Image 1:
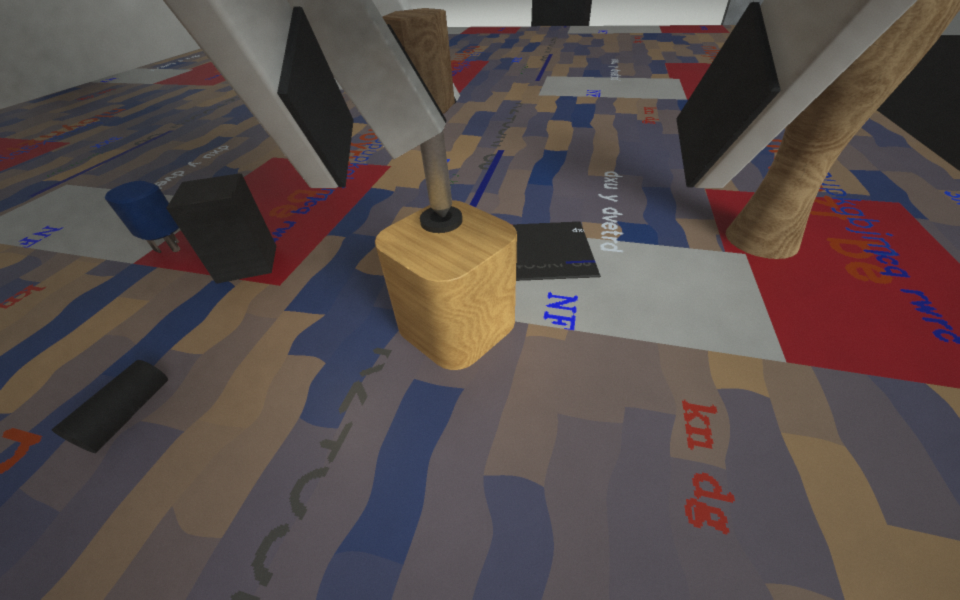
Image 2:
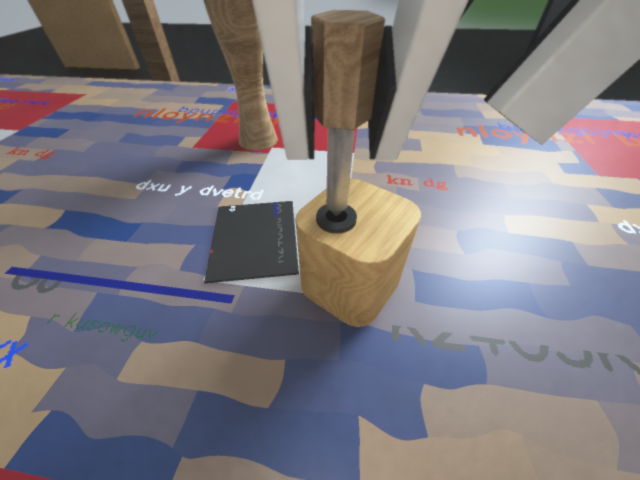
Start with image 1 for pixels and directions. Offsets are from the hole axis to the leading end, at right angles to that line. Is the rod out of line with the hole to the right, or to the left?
right

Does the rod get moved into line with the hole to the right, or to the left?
left

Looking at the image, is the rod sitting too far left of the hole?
No
